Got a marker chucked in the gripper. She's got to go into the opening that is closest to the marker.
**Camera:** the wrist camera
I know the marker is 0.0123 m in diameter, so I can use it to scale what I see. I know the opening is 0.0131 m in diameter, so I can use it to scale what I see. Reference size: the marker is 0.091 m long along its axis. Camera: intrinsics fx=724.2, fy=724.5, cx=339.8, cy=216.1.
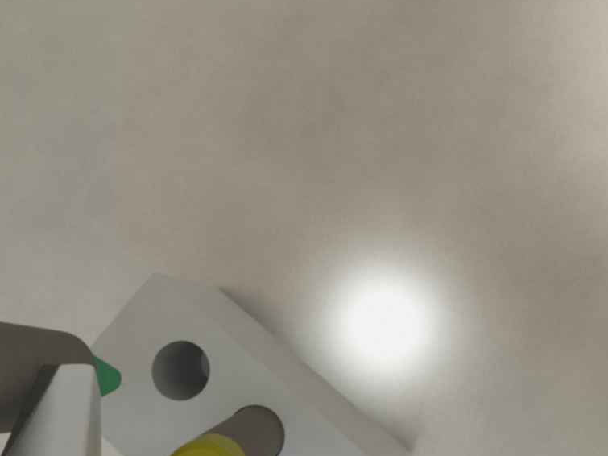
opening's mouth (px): x=180, y=370
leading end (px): x=125, y=379
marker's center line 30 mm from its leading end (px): x=29, y=378
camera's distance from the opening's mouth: 16.6 cm
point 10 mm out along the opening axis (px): x=167, y=373
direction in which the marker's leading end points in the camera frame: [0.10, 0.22, 0.97]
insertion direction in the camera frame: [0.06, 0.15, 0.99]
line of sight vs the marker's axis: 22 degrees
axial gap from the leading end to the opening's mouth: 42.4 mm
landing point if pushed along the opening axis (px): x=193, y=365
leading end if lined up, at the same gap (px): x=107, y=386
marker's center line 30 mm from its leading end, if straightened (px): x=37, y=398

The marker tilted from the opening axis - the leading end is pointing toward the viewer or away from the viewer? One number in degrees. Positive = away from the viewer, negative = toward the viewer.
-1

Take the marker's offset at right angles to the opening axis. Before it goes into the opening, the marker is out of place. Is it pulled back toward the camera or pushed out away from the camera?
Pulled back

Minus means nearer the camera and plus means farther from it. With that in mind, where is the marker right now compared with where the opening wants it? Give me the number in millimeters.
-3.1 mm
